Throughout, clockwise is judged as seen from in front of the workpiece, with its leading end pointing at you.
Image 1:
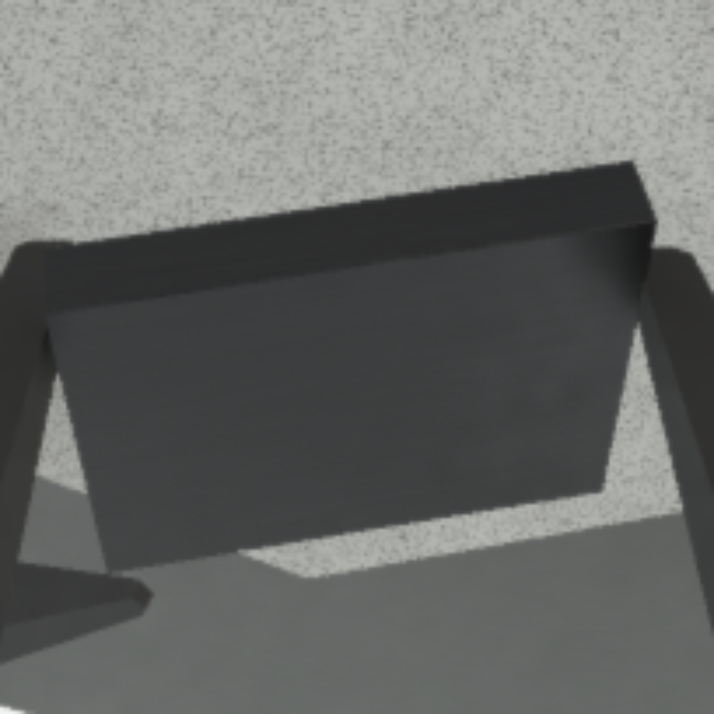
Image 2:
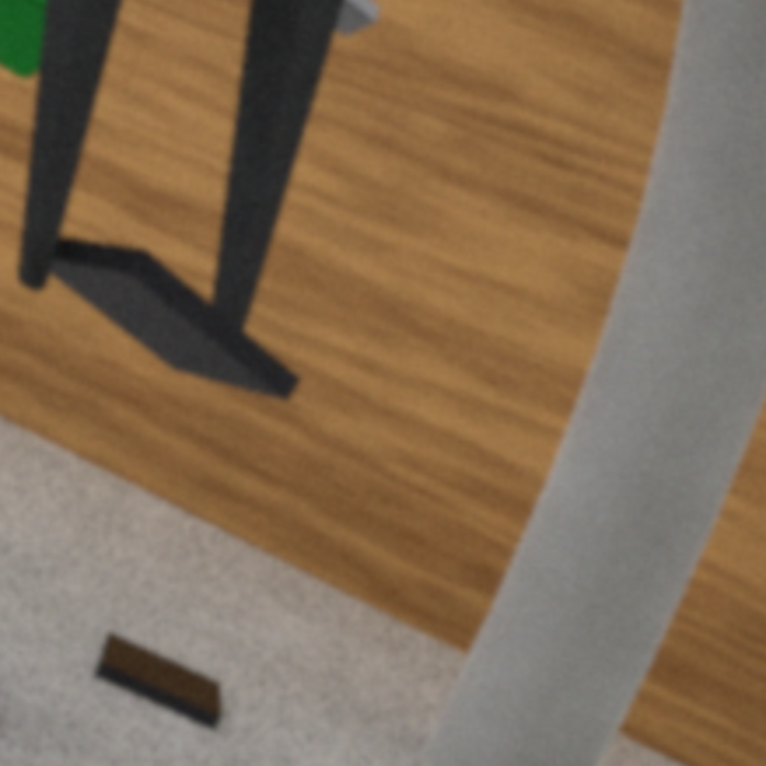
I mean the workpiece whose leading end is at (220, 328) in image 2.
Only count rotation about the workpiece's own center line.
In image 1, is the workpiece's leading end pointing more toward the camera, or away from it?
away
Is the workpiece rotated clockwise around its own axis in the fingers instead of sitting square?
yes
